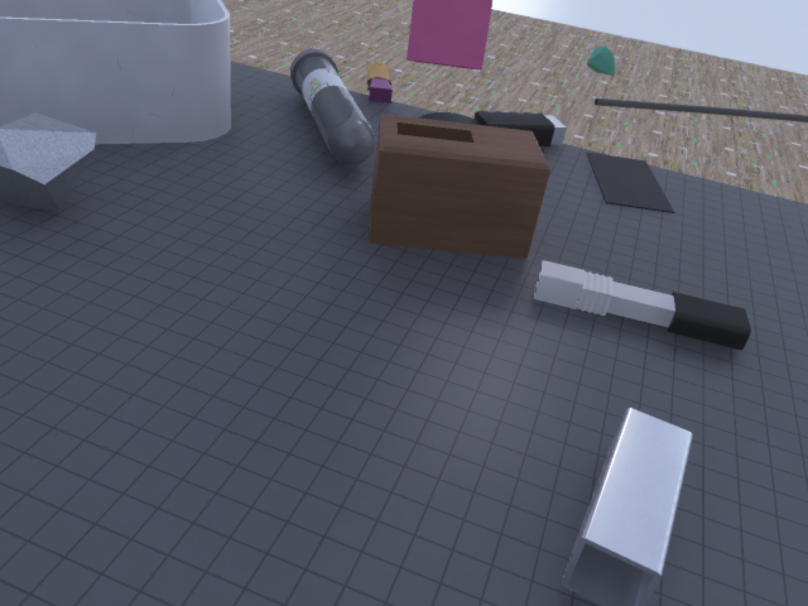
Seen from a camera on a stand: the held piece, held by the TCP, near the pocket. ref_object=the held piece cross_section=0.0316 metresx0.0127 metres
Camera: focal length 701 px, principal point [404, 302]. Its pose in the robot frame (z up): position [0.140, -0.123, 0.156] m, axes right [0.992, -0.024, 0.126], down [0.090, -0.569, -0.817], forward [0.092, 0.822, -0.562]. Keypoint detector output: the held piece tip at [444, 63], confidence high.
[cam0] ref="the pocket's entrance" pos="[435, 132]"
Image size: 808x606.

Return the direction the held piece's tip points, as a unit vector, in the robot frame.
[0.00, -0.13, -0.99]

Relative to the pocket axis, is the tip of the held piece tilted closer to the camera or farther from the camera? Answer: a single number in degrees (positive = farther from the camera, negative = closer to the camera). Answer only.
-7

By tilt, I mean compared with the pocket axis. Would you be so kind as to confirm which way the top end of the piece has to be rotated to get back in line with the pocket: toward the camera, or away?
Toward

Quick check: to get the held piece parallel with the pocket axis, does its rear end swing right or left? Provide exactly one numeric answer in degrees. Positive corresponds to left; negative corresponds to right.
-1

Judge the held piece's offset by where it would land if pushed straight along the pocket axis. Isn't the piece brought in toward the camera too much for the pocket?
No

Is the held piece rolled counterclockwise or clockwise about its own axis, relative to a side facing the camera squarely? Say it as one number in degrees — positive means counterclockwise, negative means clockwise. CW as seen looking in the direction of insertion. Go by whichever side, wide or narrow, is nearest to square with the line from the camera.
1

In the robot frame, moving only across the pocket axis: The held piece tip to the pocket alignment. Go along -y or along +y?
-y

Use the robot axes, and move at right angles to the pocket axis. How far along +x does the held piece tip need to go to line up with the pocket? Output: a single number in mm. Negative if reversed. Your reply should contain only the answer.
0

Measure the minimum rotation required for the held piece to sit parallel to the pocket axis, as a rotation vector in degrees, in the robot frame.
[8, 0, 0]

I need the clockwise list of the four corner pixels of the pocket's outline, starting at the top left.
[397, 122], [470, 130], [474, 142], [397, 134]

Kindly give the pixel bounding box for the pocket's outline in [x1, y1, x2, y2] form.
[397, 122, 474, 142]

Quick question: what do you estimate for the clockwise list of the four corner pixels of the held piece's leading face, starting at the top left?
[409, 57], [478, 66], [480, 70], [408, 60]

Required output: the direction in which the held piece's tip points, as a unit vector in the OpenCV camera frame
[-0.12, 0.89, 0.45]

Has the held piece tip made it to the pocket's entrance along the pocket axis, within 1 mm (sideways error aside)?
no

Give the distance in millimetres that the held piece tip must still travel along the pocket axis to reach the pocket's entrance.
28 mm

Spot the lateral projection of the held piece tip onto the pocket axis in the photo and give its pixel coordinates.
[445, 67]

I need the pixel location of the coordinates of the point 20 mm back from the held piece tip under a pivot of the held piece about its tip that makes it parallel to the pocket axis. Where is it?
[451, 14]

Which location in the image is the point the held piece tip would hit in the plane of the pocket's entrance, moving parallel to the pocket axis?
[433, 127]

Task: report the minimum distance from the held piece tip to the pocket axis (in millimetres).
6 mm
